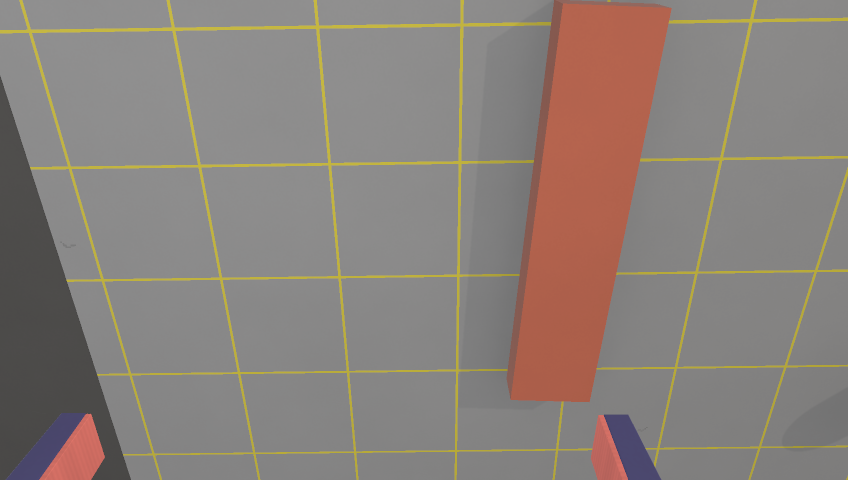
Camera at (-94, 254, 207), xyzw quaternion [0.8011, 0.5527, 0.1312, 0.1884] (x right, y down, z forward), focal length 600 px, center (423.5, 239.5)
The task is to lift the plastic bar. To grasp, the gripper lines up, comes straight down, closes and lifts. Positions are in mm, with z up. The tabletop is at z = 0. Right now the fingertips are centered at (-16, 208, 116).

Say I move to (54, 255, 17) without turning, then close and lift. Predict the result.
The fingers miss it, and close on air.

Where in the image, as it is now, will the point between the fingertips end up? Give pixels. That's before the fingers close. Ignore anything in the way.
(561, 341)
